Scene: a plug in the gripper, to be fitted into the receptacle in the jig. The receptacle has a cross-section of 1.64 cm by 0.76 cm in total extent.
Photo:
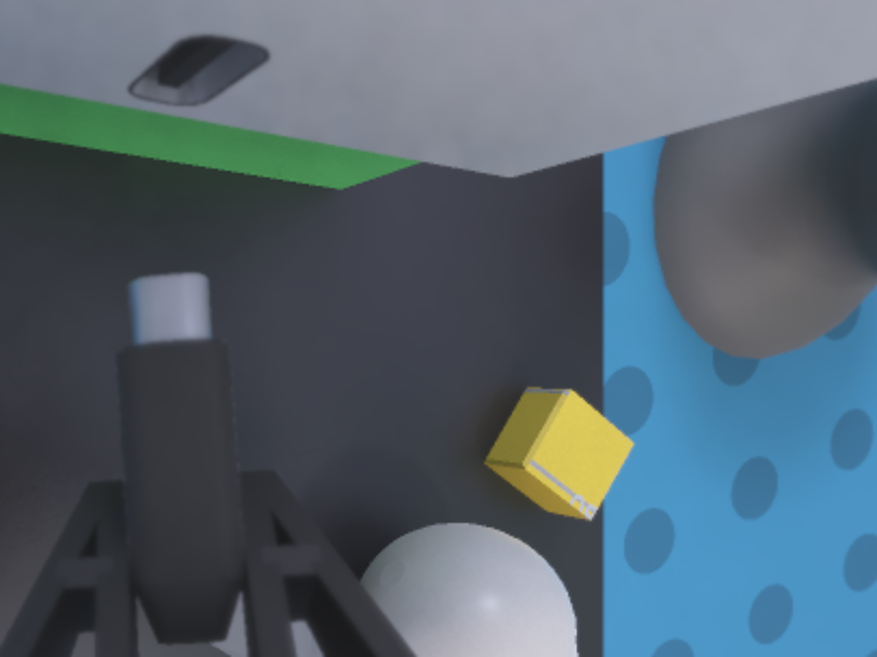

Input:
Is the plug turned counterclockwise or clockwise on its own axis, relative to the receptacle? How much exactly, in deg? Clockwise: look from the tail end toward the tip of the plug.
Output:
counterclockwise, 23.4°
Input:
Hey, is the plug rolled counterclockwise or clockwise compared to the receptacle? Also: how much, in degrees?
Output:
counterclockwise, 23.4°
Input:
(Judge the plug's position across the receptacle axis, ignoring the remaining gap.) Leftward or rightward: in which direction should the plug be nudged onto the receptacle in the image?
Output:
Rightward
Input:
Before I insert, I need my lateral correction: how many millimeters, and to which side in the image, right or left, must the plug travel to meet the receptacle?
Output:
0.7 mm, right
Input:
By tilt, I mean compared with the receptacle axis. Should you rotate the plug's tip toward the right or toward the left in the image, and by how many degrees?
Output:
Toward the right, 8.7°
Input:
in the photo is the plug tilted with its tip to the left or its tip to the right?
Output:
left
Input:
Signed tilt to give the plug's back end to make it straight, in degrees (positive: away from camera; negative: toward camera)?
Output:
+6.7°
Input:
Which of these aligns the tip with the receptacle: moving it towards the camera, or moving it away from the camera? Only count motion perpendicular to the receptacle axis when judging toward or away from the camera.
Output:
towards
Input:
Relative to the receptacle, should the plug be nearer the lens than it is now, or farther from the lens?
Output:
Nearer
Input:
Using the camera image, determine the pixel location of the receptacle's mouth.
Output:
(193, 74)
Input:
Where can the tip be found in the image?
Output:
(167, 294)
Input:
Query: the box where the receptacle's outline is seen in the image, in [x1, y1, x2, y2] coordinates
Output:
[134, 37, 263, 103]
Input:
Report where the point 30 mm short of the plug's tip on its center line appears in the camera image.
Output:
(189, 603)
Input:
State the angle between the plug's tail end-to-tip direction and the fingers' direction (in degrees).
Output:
34.0°
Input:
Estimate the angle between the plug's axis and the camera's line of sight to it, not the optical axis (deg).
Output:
77.2°
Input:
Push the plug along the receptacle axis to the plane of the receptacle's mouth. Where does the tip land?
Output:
(185, 79)
